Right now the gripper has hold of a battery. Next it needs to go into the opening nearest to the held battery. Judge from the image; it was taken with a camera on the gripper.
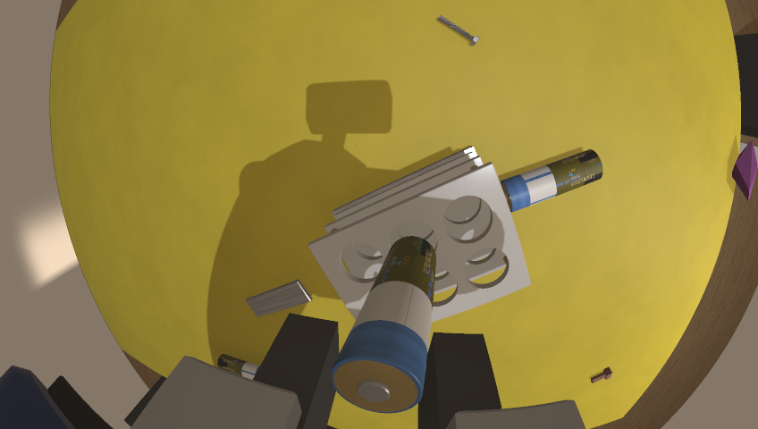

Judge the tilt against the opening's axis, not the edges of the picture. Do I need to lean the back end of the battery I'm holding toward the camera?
No.

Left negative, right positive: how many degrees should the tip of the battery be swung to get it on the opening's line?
-4°

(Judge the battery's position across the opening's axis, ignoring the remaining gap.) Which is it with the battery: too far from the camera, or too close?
Too far from the camera, 3 mm.
